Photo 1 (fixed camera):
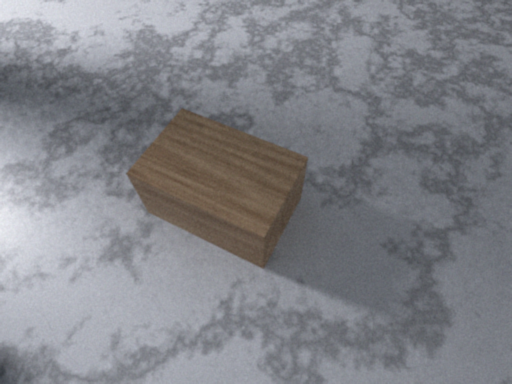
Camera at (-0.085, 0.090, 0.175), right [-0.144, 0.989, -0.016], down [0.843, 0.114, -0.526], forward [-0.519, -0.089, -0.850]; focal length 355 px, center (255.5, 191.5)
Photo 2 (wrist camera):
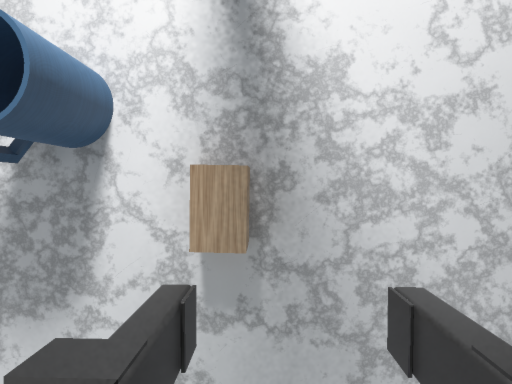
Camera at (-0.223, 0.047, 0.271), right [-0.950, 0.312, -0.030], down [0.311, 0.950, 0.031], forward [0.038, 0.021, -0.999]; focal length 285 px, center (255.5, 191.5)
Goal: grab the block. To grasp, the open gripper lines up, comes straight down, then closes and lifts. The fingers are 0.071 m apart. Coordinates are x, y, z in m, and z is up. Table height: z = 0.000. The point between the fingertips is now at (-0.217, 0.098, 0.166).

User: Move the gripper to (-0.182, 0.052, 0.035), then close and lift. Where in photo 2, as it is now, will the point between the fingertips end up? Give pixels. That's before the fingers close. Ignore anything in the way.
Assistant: (218, 204)

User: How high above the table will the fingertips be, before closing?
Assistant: 0.035 m

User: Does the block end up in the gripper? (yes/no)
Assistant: yes

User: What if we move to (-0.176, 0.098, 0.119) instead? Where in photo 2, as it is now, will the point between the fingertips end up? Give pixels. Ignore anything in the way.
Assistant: (210, 298)

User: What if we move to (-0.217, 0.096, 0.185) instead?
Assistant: (295, 342)

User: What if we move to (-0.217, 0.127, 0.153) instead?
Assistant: (310, 369)

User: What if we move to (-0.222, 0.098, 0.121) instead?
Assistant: (292, 274)
